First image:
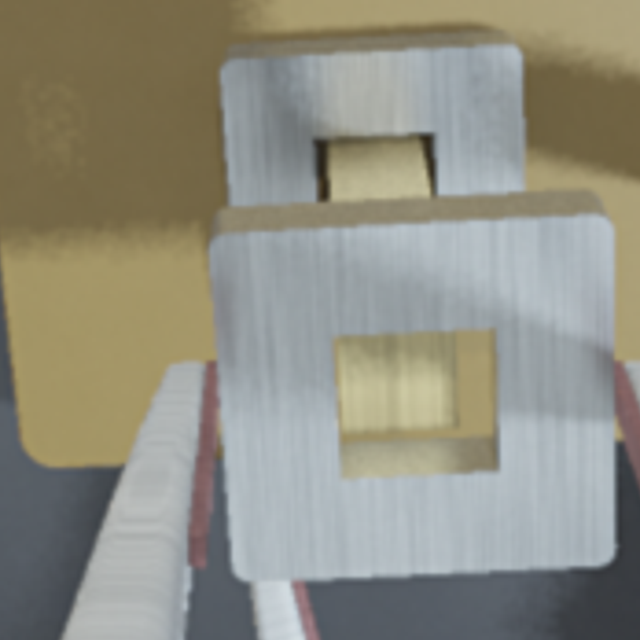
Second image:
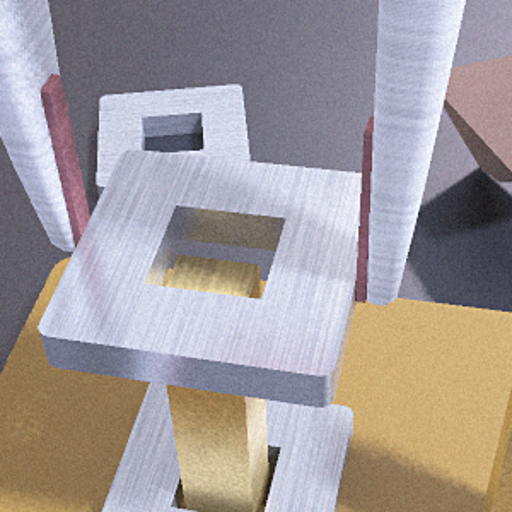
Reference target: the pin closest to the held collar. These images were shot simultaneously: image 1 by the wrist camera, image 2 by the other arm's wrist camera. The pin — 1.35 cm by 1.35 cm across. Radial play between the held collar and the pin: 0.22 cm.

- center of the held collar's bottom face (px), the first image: (412, 370)
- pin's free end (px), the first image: (398, 379)
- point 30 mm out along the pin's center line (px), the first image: (418, 546)
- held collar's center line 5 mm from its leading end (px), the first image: (416, 394)
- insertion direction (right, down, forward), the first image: [0.00, -0.26, 0.97]
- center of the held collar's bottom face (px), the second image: (219, 283)
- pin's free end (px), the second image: (207, 288)
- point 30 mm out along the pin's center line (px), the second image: (191, 130)
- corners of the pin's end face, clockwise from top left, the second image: (178, 254), (259, 264), (239, 325), (154, 313)
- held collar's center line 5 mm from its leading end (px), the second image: (217, 260)
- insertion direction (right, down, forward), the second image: [0.06, 0.64, 0.76]
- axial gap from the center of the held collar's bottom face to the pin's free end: 0 mm
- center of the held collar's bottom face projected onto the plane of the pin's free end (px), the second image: (219, 284)
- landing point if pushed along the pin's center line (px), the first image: (412, 369)
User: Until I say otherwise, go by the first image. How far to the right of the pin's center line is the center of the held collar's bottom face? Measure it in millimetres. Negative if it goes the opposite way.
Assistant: 2
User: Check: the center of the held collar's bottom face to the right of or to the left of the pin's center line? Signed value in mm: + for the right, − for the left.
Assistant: 2
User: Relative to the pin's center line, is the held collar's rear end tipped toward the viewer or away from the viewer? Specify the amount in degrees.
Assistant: 0°
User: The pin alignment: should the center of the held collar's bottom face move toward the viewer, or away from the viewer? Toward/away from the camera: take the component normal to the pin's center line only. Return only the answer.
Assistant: away
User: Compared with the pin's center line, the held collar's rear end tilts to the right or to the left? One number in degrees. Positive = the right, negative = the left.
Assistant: 0
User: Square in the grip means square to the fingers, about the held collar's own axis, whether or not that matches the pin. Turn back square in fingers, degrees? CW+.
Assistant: +3°
